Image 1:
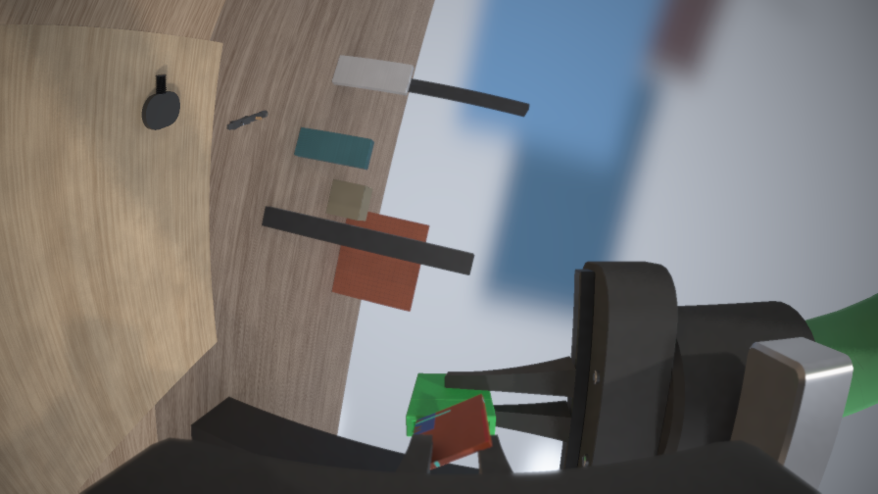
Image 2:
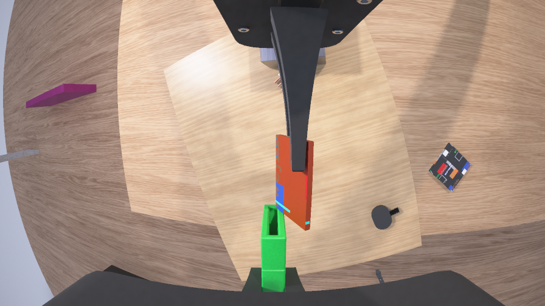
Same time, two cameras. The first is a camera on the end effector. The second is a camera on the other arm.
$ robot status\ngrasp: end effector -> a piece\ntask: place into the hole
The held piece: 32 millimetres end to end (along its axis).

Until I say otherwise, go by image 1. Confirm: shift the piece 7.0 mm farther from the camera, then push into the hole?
Not yet. Twist the piece 25° clockwise, as seen from its rear end. Then make that move, and guide it straight in.
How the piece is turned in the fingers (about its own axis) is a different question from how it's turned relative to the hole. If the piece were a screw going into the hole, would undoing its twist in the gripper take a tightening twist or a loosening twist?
It would take a tightening twist of 25 degrees.
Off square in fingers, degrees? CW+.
-25°
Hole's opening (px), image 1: (450, 427)
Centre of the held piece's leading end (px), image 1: (449, 409)
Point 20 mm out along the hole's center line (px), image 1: (449, 457)
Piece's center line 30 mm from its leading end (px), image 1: (448, 456)
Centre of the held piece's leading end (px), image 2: (291, 217)
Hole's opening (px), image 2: (273, 218)
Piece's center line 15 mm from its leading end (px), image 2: (292, 182)
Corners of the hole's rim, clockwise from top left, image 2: (269, 206), (277, 206), (278, 234), (268, 234)
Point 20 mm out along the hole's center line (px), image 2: (273, 170)
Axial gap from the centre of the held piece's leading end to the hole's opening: 0.2 mm
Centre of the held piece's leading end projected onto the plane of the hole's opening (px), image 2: (291, 218)
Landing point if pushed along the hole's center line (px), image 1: (449, 409)
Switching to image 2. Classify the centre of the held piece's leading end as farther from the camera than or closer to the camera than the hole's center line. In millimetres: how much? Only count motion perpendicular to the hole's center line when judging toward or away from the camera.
Farther, 0.6 mm
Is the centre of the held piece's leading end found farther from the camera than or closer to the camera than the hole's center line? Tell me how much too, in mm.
Farther, 0.6 mm
